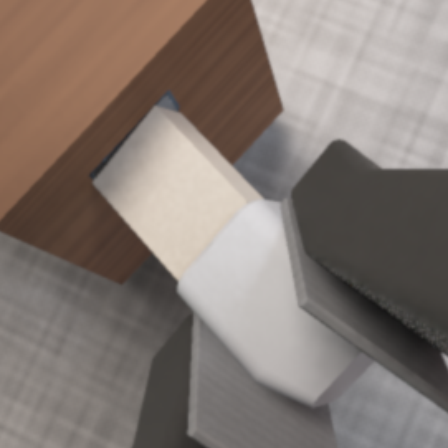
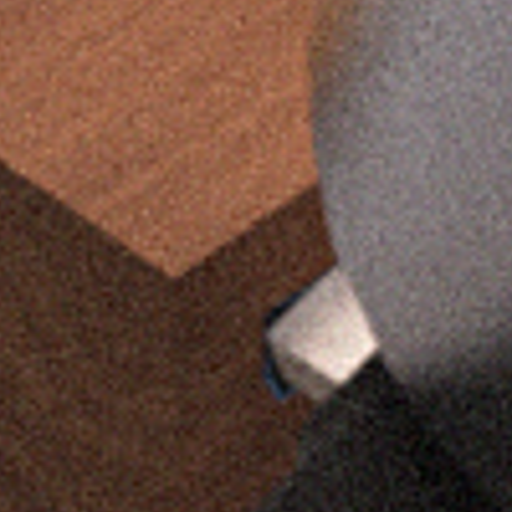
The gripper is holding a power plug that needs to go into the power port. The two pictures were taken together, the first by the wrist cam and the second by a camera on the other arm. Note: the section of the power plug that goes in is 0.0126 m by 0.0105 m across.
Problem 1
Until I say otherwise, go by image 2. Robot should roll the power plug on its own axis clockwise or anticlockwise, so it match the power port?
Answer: clockwise

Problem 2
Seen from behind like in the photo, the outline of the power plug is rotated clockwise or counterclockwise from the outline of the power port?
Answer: counterclockwise
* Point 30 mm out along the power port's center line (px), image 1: (314,304)
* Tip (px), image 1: (144,148)

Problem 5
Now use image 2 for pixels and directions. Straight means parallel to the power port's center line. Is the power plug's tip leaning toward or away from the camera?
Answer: It's leaning away from the camera.

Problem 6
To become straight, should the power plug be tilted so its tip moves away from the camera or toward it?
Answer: It should be tilted so its tip moves toward the camera.

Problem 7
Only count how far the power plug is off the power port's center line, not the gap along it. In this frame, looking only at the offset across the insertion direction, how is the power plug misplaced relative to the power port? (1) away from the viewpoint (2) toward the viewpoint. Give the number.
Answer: 2

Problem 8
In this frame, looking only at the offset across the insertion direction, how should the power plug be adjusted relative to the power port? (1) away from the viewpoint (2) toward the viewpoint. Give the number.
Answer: 1
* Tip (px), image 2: (330,323)

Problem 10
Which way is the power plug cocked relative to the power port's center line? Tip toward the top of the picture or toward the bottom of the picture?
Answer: Down
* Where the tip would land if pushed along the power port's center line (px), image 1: (137,142)
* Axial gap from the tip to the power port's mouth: 1.2 mm
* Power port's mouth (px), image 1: (139,144)
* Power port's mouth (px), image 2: (319,324)
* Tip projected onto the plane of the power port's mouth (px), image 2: (320,316)
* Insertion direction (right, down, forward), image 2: [-0.67, -0.55, 0.50]
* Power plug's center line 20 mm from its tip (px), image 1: (247,259)

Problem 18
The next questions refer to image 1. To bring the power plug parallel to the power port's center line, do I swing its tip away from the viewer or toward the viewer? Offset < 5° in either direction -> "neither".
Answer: Toward

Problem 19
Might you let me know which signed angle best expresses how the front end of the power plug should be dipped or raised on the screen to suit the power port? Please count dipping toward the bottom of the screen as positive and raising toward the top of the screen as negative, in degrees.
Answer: +4°

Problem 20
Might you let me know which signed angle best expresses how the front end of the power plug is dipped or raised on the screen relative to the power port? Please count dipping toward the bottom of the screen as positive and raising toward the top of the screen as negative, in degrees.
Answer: -4°
